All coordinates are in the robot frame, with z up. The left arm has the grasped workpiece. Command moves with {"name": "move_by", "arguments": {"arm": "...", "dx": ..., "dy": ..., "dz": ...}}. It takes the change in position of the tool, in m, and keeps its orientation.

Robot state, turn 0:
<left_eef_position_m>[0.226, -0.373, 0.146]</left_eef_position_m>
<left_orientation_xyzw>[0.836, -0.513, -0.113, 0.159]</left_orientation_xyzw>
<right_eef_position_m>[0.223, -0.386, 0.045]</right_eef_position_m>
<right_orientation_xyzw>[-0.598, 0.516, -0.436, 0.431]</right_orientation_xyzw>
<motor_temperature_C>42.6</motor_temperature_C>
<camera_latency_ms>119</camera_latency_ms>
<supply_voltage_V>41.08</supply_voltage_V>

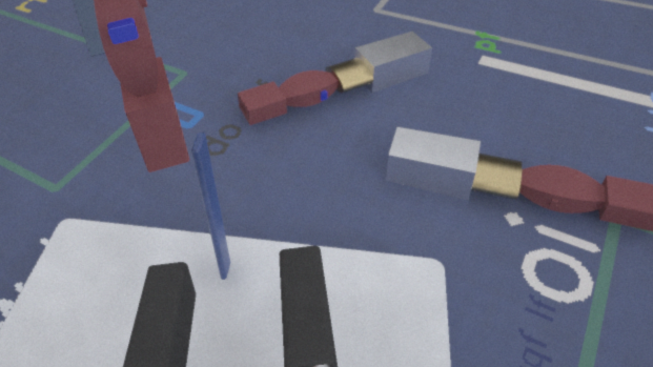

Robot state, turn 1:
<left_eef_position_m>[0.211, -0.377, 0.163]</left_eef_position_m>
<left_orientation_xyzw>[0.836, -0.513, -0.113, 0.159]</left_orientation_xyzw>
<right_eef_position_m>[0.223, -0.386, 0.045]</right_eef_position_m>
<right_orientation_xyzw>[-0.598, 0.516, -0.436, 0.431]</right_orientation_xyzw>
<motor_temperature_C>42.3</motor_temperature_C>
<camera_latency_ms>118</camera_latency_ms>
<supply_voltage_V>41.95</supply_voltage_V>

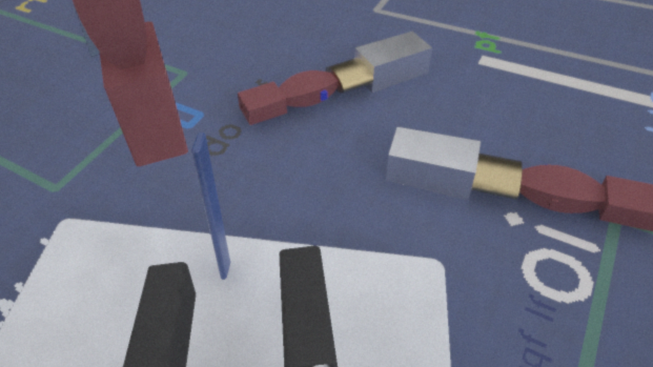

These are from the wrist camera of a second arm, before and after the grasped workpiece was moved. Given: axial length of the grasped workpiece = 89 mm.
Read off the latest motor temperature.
42.3 C

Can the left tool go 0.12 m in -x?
{"name": "move_by", "arguments": {"arm": "left", "dx": -0.120, "dy": 0.000, "dz": 0.000}}
